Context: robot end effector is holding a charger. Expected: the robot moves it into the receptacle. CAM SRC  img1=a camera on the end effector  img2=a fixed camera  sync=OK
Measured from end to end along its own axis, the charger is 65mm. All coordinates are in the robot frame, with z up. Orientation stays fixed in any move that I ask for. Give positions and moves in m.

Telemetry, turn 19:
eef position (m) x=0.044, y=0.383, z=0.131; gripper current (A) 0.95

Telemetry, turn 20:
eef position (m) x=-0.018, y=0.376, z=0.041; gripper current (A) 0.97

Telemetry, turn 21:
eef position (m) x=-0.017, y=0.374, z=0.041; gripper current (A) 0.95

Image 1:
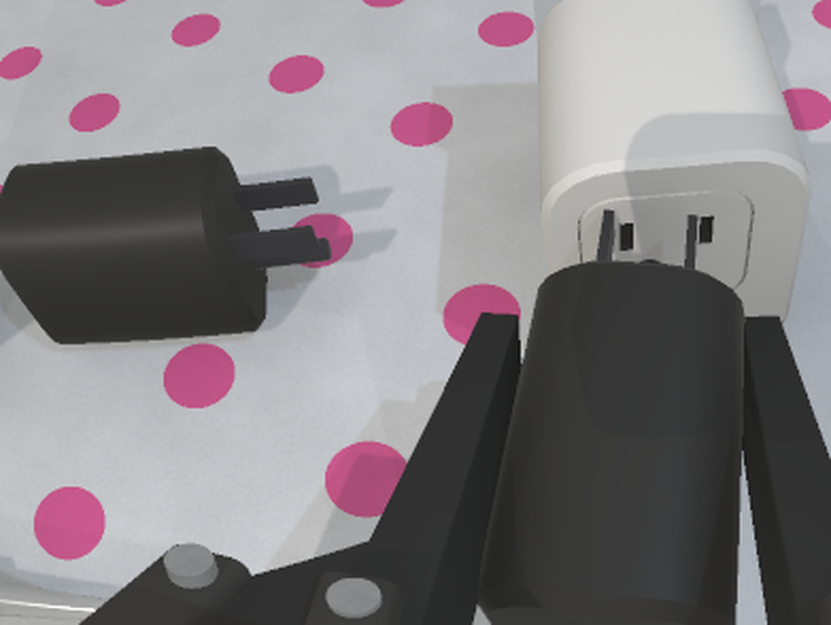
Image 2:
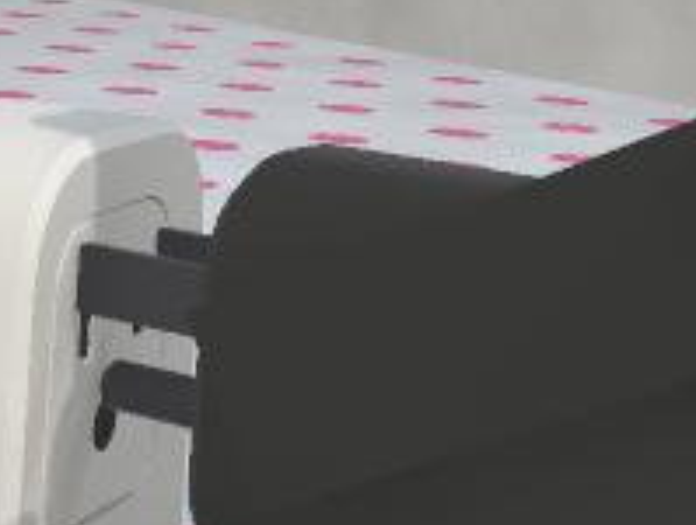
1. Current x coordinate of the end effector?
-0.017 m

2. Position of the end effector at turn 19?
x=0.044, y=0.383, z=0.131
